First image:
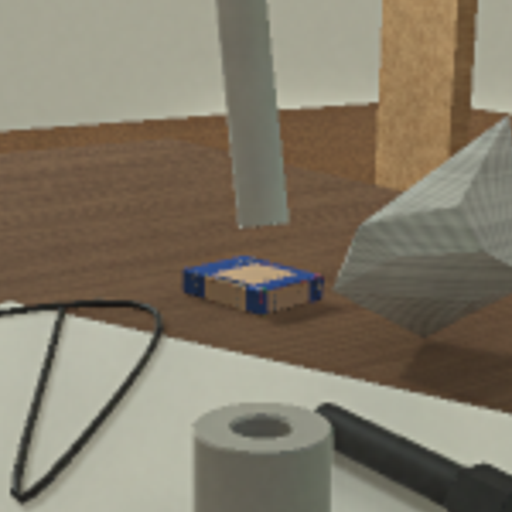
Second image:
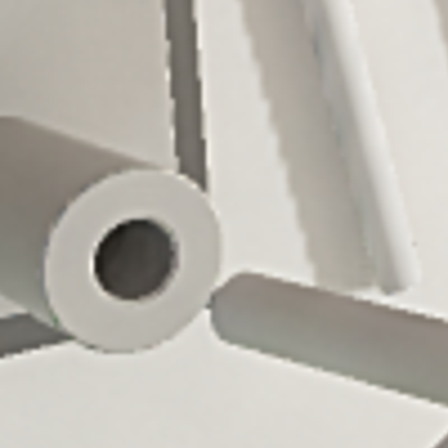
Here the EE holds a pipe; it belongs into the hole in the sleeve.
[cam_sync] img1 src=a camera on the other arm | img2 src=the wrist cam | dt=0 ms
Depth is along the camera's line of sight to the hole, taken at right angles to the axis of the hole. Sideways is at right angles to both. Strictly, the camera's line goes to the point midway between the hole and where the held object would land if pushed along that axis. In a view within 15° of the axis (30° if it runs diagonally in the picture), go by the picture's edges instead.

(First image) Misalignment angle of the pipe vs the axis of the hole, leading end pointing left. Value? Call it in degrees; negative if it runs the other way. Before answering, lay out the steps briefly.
Leading end at (263, 225)
20 mm back along its center line: (247, 70)
If it were straight, that would be at (266, 68)
The difference has a component of 18.4 px left
At about 7.89 px/mm, that's 18.4 / 7.89 = 2.3 mm
Its back end leans asin(2.3 / 20) = 7° that way, so its leading end points right
Answer: -7
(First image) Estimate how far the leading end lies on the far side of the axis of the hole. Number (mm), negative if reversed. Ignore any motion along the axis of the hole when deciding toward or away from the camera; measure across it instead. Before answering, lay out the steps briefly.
The first image: leading end at (263, 225), hole at (262, 425)
The second image: leading end at (241, 307), hole at (135, 260)
Let g be the gap along the axis, d the offset away from the first image's camera, and s the offset to the right in the first image
s ≈ -0.2 mm
In the first image it looks 26.0 mm out along the axis: 0.93 g + 0.37 d = 26.0
In the second image it looks 10.4 mm out along the axis: 0.38 g + 0.93 d - 0.02 s = 10.4
Solving: g = 28.1 mm, d = -0.3 mm
Answer: -0.3
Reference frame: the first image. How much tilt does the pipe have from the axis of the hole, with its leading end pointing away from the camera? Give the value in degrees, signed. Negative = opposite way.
-13
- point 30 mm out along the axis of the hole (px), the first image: (265, 210)
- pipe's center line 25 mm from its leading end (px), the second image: (427, 357)
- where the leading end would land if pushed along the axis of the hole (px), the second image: (134, 256)
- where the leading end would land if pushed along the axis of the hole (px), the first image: (260, 426)
